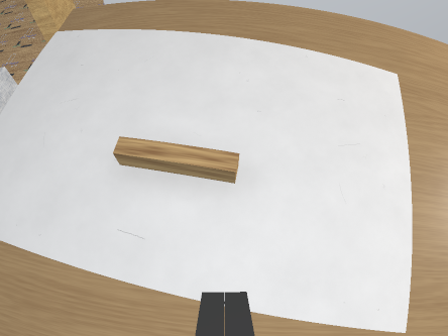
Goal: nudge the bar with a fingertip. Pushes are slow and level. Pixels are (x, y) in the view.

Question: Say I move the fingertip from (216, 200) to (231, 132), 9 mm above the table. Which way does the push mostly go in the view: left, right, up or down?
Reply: up

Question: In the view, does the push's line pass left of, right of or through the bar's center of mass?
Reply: Right of it

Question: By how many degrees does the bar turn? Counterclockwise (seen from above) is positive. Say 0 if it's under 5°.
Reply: 42
